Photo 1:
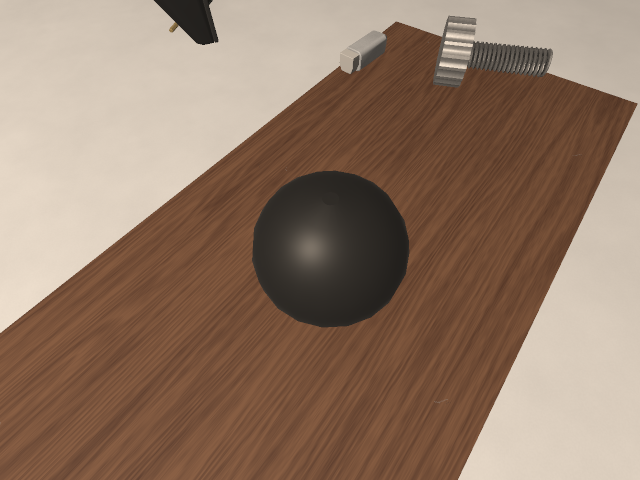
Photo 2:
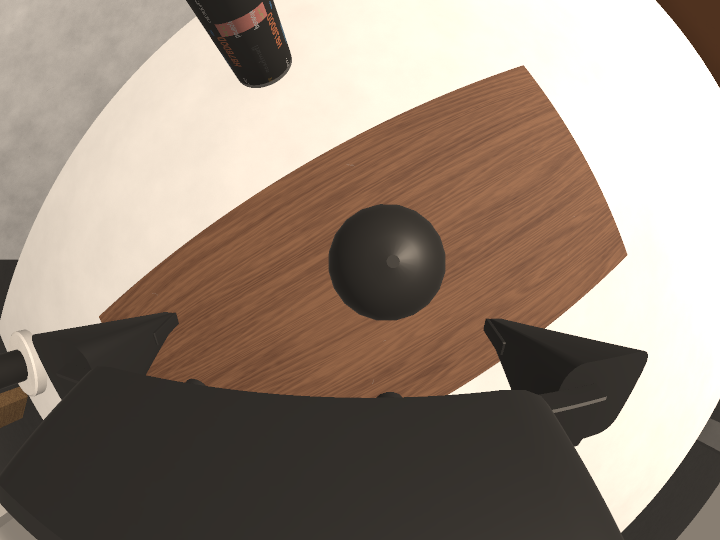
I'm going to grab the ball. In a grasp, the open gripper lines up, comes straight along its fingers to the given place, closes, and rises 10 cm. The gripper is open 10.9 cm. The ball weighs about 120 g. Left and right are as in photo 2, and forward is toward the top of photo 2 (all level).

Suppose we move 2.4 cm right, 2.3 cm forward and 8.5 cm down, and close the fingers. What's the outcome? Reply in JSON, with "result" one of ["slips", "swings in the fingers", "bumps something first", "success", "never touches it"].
{"result": "success"}

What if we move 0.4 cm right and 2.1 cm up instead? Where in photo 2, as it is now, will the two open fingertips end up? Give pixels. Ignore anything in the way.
(152, 328) and (522, 335)

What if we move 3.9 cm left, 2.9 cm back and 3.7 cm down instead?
(161, 356) and (367, 372)

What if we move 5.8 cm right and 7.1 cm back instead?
(339, 493) and (575, 460)

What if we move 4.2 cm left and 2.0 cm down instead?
(133, 306) and (362, 316)

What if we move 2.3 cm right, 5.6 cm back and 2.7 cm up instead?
(223, 500) and (550, 488)

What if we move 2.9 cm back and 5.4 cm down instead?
(236, 354) and (441, 358)

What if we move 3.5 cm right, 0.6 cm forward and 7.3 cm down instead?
(305, 288) and (491, 288)
